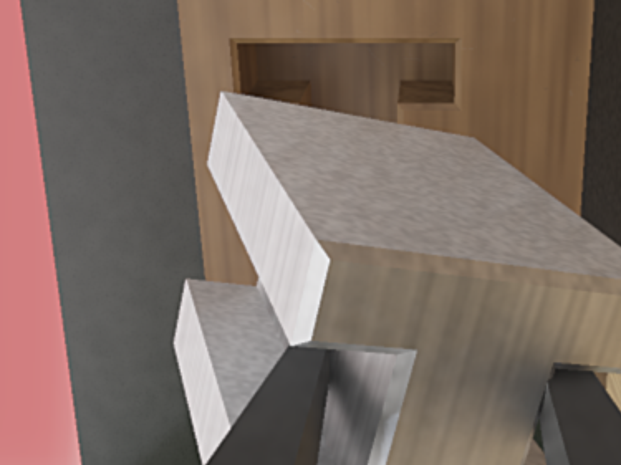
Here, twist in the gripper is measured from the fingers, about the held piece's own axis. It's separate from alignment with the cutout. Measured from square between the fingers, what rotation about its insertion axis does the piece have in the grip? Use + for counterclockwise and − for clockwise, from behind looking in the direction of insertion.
-15.4°

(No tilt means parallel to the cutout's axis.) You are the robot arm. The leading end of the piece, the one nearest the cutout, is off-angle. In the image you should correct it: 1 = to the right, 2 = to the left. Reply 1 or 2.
1

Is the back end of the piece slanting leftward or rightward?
It slants rightward.

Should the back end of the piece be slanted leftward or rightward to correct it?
It should be slanted leftward.

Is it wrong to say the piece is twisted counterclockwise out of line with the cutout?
Yes

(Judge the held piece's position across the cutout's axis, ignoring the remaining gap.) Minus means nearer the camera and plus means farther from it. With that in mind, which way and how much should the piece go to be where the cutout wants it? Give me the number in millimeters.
-2.3 mm
